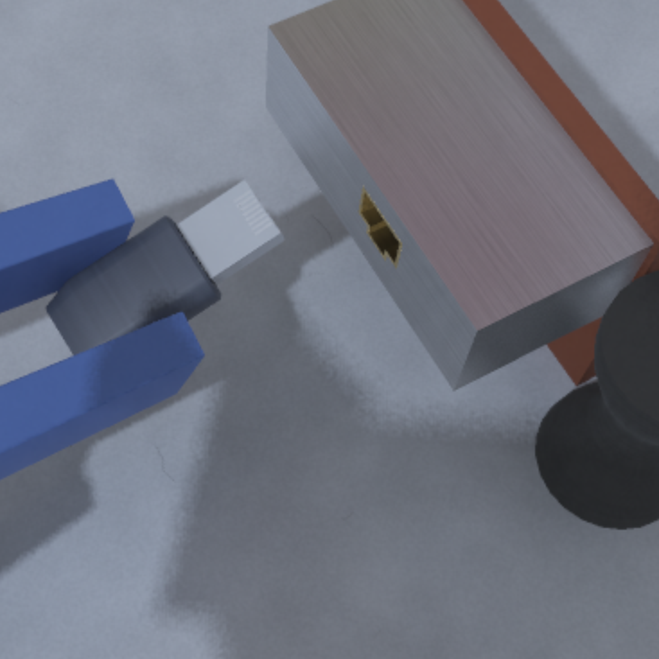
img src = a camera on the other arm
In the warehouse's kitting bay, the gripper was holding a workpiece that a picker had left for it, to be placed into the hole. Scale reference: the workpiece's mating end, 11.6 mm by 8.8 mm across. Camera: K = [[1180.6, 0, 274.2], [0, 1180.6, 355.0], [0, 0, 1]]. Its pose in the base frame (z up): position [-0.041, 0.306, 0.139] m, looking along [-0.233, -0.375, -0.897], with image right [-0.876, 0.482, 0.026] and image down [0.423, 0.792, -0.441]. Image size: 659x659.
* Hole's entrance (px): (379, 227)
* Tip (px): (265, 209)
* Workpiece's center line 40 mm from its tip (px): (80, 332)
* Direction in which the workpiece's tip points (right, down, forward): [0.84, -0.55, -0.04]
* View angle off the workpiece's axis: 89°
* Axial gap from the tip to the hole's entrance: 15 mm
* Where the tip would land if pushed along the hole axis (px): (339, 177)
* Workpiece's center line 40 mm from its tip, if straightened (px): (59, 300)
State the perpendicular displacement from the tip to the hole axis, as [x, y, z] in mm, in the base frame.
[0.1, 13.8, 2.2]
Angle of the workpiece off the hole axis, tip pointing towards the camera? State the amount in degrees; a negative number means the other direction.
15
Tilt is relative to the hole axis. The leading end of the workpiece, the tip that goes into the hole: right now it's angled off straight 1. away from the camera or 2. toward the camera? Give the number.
2
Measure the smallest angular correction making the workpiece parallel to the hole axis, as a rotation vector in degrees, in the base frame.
[0, -17, -1]
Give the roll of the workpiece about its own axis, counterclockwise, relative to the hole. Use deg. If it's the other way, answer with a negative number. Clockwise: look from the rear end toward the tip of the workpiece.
-13
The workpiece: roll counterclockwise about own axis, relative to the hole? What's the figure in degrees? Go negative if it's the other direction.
-13
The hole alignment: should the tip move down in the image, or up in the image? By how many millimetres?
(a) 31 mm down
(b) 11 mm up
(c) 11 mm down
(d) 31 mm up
c
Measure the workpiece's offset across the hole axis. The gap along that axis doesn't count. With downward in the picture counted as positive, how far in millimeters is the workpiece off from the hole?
-11 mm
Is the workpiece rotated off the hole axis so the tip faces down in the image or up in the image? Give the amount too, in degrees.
Up, 9°
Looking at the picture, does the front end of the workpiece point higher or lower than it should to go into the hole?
higher
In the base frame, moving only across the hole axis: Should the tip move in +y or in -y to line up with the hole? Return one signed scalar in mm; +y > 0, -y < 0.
14
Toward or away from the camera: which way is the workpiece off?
Away from the camera
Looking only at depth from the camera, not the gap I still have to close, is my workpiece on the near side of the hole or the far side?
It's on the far side.
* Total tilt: 17°
